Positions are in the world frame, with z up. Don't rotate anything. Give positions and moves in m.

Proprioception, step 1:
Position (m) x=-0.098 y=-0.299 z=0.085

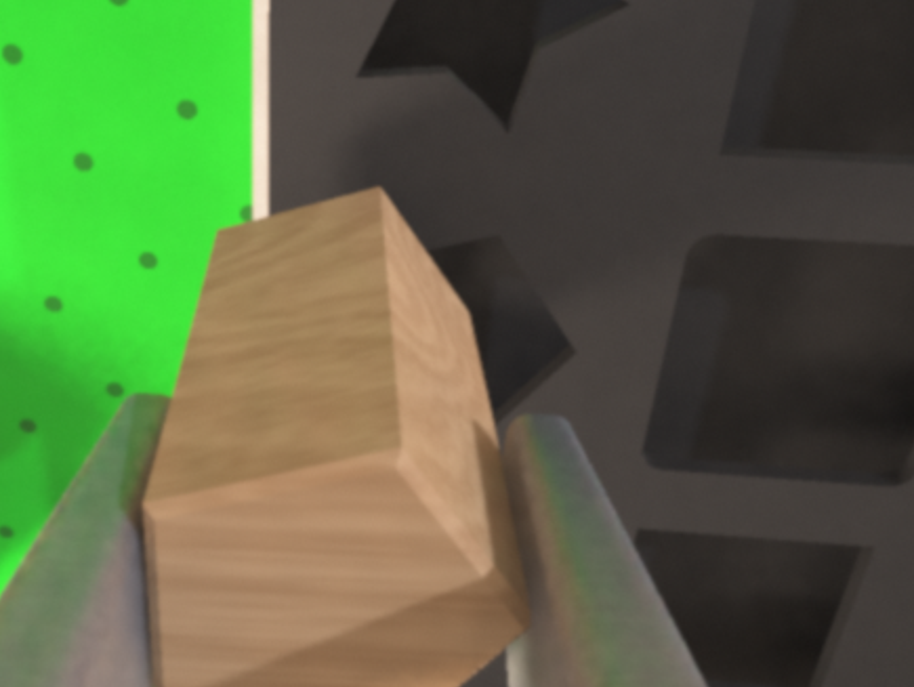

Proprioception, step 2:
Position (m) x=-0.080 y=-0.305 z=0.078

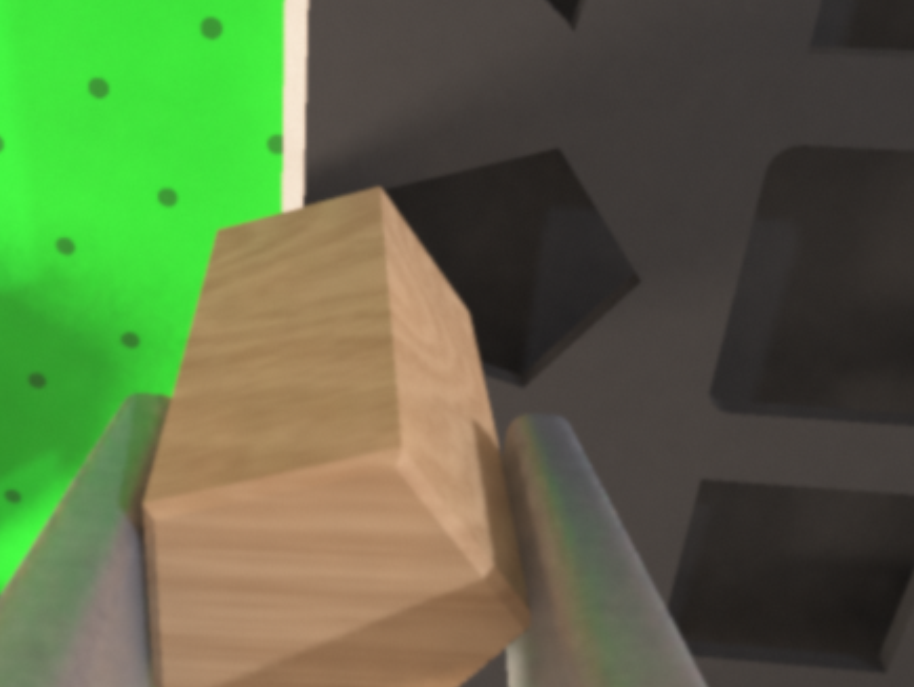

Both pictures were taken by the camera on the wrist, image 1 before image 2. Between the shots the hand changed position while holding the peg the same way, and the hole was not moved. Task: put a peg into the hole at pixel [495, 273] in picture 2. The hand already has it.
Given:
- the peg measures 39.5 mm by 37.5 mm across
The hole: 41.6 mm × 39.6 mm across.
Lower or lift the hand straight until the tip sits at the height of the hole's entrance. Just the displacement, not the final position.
x=0.000 y=0.000 z=-0.006
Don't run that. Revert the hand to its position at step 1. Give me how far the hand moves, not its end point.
x=-0.018 y=0.006 z=0.007
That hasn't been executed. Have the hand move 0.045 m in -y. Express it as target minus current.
x=0.000 y=-0.045 z=0.000
